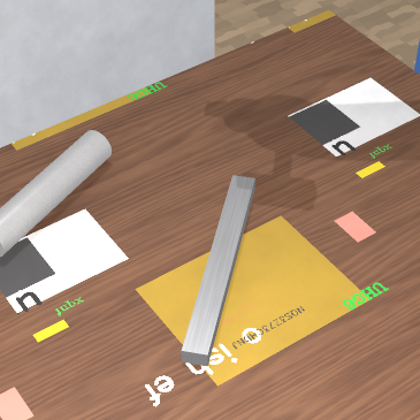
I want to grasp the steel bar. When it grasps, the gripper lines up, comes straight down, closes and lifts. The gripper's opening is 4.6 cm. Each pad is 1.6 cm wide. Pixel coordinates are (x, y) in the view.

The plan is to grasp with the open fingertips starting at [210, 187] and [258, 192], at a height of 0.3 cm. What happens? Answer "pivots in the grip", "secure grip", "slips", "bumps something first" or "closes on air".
pivots in the grip
